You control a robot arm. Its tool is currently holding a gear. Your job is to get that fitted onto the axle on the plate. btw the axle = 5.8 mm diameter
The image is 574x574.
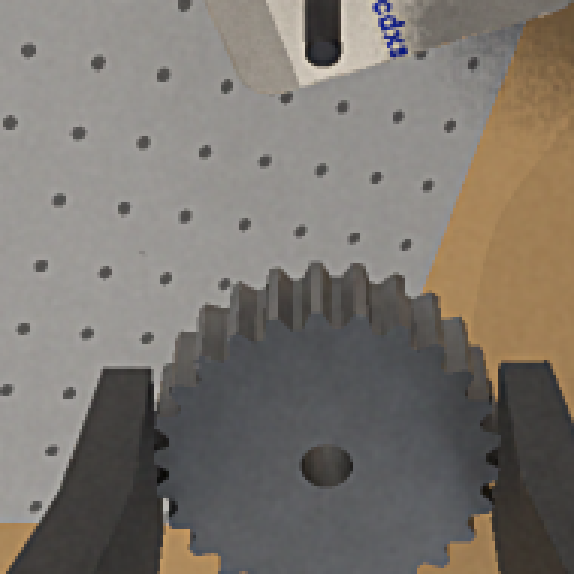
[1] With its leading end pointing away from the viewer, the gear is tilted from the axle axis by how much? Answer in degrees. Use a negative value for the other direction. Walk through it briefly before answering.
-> If it were straight, the gear would be seen about 45° from end-on
It's seen about 33° from end-on
Its tail end leans 45 - 33 = 12° toward the viewer, so its leading end points away from the viewer
Answer: 12
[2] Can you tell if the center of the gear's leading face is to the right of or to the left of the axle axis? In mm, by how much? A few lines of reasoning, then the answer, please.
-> Leading end at (326,410), axle at (323,54)
Gap along the axis ≈ 76.7 mm
Pushed straight on, it lands at (320,55)
Its miss has a component of 3.5 px to the left
Scale that way ≈ 6.54 px/mm
Offset = 3.5 / 6.54 = 0.5 mm
Answer: Left, 0.5 mm
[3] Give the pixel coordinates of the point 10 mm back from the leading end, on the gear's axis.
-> (326,456)
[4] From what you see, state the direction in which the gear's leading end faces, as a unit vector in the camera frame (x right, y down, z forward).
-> [0.01, -0.55, 0.83]
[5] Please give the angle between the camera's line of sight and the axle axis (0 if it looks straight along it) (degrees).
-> 33°
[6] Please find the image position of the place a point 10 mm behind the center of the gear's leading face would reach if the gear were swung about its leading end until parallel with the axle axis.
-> (327,470)
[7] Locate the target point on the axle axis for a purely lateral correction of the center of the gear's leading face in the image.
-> (330,409)
